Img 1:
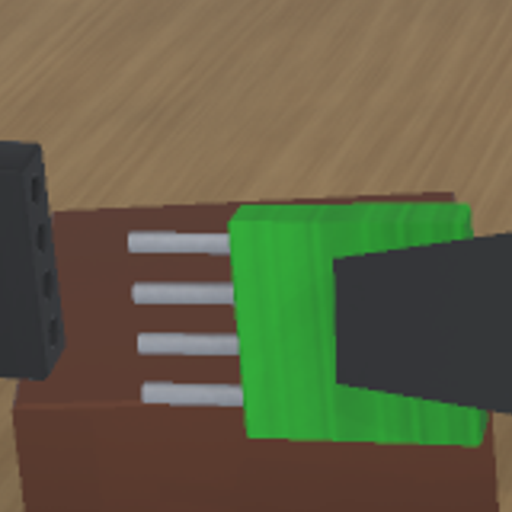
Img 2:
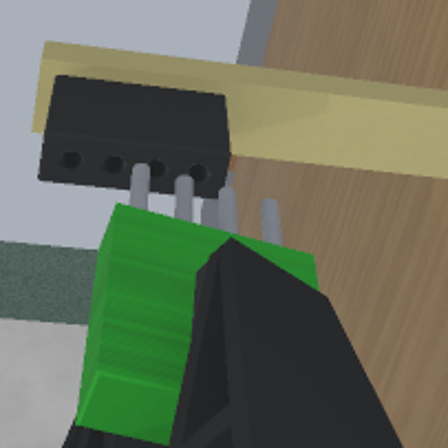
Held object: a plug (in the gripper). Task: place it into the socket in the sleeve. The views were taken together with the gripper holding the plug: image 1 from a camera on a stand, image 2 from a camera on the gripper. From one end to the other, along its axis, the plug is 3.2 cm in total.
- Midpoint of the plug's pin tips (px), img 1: (137, 318)
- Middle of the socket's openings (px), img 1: (45, 261)
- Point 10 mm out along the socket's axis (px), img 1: (144, 266)
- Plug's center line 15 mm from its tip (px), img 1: (289, 320)
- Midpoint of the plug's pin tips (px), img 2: (205, 188)
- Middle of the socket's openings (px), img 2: (134, 168)
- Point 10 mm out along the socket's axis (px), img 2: (132, 223)
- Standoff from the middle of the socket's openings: 8 mm
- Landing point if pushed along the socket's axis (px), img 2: (203, 148)
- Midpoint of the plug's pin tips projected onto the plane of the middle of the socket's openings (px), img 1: (64, 314)
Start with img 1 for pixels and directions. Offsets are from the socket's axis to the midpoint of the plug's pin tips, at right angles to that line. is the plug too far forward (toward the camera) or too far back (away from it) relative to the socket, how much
too far back, 7 mm
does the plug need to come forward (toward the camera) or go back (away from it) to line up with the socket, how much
forward, 7 mm
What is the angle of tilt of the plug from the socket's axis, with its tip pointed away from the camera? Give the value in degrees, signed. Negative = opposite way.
-0.2
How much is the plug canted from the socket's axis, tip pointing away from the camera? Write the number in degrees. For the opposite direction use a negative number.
-0.2
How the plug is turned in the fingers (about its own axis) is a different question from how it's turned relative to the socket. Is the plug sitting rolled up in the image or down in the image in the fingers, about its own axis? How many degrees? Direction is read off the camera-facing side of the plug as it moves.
Down, 18.7°
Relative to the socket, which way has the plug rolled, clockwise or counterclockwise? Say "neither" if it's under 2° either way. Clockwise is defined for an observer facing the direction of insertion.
Clockwise
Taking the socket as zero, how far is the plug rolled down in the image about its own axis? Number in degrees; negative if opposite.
-9.4
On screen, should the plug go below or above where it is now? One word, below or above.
above
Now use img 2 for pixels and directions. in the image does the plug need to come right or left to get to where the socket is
left
